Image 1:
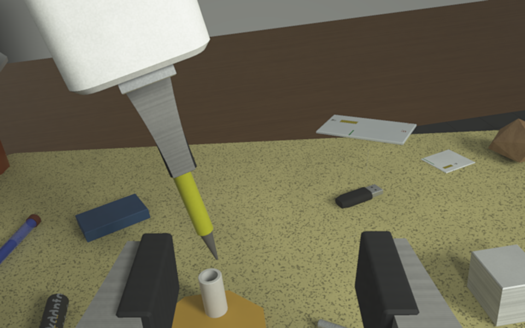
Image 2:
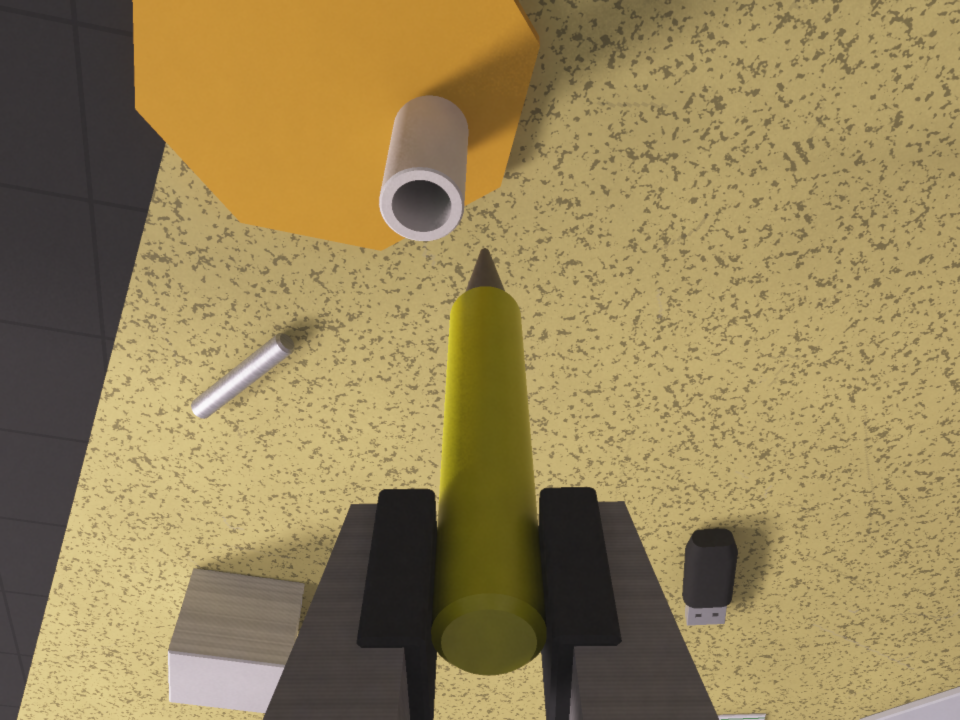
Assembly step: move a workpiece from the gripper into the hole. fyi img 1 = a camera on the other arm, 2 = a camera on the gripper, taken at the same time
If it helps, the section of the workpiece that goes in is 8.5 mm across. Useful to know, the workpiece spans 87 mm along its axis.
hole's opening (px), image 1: [209, 275]
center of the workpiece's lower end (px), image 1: [216, 258]
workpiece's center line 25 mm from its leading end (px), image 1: [204, 229]
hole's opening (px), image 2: [421, 206]
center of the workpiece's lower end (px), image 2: [484, 252]
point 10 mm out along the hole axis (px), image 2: [417, 238]
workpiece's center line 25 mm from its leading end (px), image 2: [485, 320]
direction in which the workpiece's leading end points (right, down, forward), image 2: [0.00, -0.52, 0.85]
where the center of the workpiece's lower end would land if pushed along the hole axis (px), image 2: [484, 244]
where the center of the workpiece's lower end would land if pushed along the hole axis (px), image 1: [217, 261]
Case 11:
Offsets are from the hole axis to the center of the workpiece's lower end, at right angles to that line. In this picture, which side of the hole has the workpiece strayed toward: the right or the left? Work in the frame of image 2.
It has strayed toward the right.
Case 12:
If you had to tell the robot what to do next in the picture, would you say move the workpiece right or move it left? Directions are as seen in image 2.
I'd say move it left.
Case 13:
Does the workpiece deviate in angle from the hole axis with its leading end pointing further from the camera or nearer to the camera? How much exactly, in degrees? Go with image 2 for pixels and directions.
10 degrees further
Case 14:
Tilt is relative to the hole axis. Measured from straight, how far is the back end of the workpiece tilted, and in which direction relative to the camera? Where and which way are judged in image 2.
10°, toward the camera
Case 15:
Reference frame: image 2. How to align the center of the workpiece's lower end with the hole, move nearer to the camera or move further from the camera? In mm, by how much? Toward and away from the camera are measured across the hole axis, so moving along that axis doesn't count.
6.9 mm nearer
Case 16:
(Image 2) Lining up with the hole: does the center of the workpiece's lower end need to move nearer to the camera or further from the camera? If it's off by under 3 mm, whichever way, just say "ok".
nearer
